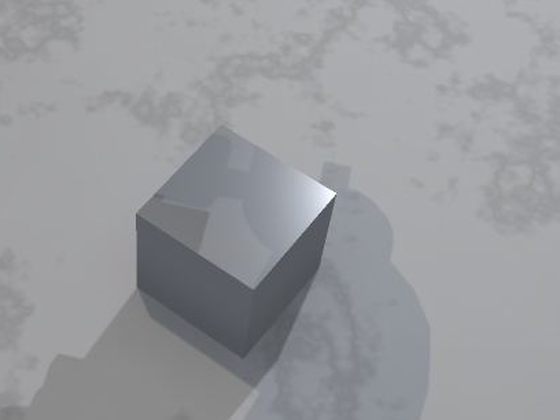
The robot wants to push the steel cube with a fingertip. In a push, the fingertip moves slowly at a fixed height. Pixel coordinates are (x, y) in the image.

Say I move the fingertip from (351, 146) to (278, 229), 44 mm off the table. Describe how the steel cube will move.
It slides, and turns clockwise by about 35° (seen from above).
